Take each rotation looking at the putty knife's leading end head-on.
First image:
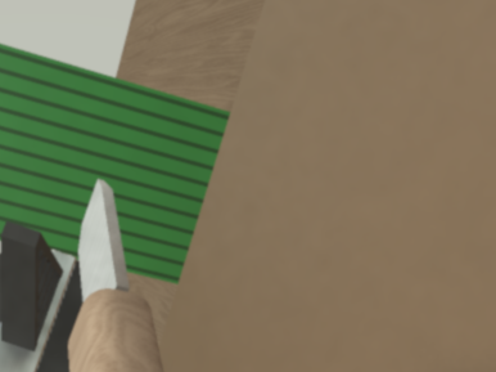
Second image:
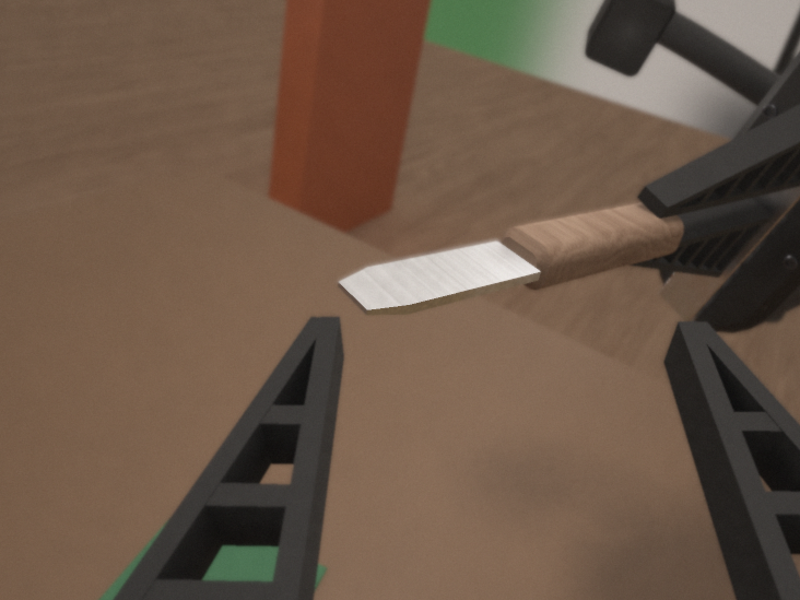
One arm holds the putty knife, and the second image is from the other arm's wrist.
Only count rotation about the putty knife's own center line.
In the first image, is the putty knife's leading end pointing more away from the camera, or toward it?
away
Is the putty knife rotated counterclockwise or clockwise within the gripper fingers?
counterclockwise
